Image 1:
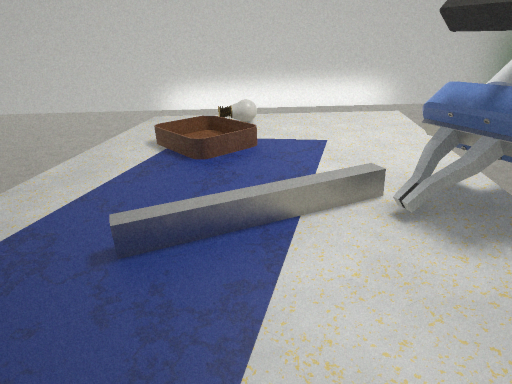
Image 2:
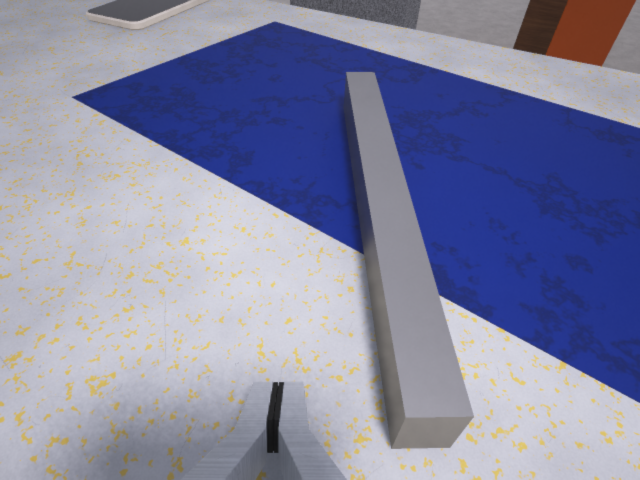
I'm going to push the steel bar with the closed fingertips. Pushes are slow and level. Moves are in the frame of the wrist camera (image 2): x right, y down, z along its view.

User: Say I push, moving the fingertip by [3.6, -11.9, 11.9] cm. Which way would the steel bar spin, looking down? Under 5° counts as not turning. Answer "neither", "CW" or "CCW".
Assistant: neither

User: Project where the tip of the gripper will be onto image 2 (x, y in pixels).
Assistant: [352, 141]
